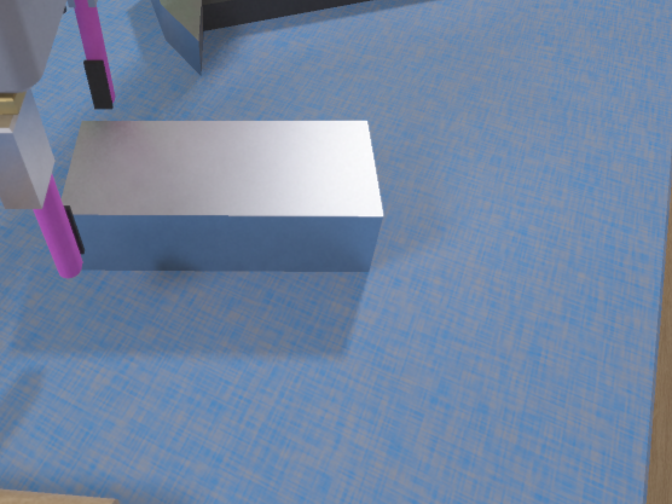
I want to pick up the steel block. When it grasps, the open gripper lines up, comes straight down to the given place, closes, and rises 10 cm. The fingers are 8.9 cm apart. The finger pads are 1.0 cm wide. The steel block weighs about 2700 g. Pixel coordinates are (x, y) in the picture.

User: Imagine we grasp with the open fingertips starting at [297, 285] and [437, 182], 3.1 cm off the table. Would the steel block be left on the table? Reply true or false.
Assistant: true
